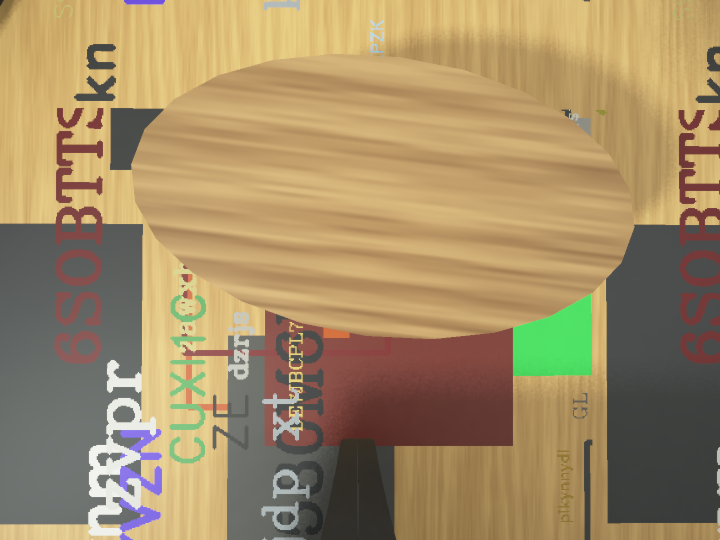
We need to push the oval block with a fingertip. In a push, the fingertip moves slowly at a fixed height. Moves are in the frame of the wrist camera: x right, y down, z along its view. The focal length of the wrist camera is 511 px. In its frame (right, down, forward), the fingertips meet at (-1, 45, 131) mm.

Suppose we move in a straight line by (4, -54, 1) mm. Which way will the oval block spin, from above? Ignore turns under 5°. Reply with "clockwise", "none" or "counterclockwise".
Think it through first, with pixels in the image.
The push goes from (357, 444) to (373, 235).
In the image, it goes mostly up.
The center of mass is at (378, 211). Projected to the push's height, it's at (376, 216).
The push's line passes through the center of mass.
Pushing up, through the center of mass, slides it with almost no turn.
Answer: none

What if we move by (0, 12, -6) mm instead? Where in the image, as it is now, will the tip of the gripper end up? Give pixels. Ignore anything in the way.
(357, 501)

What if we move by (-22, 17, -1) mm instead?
(270, 510)
